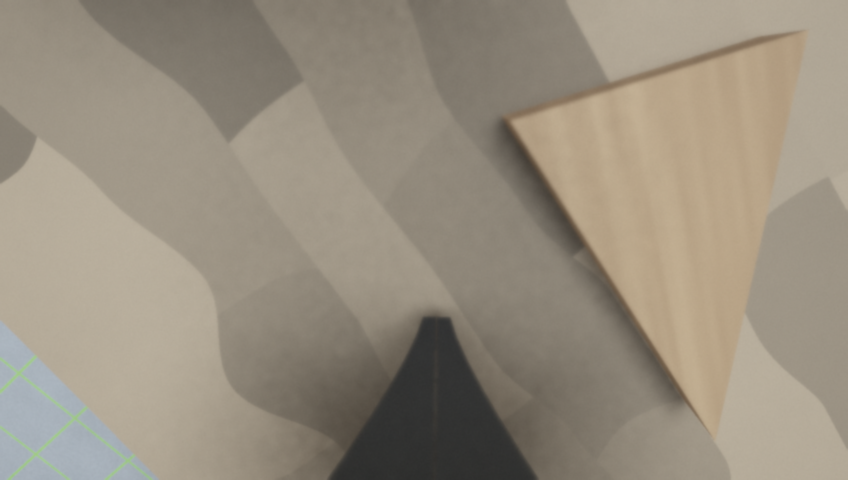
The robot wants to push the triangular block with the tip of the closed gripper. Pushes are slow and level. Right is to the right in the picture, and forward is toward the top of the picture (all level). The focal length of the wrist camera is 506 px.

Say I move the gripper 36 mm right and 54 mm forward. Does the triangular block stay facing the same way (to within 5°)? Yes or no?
No

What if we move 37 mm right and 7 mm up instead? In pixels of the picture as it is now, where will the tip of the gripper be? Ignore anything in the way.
(606, 342)

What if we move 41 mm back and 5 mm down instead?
(435, 456)
